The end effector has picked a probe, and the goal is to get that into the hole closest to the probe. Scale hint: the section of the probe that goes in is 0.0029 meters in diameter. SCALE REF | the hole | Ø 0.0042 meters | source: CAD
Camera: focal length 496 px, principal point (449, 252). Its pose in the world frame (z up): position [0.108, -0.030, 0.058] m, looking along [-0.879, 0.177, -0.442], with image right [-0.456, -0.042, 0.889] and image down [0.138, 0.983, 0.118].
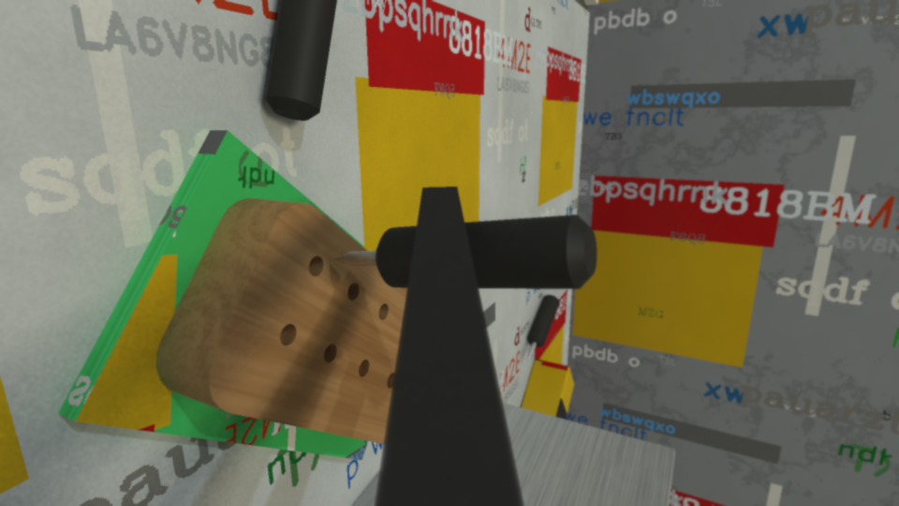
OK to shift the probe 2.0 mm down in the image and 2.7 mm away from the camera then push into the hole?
Not yet. That move goes the wrong way. Tilt the probe's tail end 8° down in the image and 5° away from the camera, pivoting on its tip. Shift the probe 2.0 mm down in the image and 2.7 mm toward the camera. Then push it straight in.

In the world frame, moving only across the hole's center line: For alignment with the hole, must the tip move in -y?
no

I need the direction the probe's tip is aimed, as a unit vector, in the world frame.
[-0.05, 0.16, -0.99]

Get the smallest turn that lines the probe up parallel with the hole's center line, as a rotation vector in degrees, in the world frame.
[-9, -3, 0]
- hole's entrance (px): (316, 266)
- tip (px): (334, 259)
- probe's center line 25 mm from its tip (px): (437, 256)
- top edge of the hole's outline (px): (318, 256)
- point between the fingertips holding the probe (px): (441, 244)
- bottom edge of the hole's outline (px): (314, 276)
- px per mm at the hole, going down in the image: 5.0
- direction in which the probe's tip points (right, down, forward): [-0.86, 0.03, 0.51]
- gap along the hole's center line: 2.0 mm
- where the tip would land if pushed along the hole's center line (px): (326, 258)
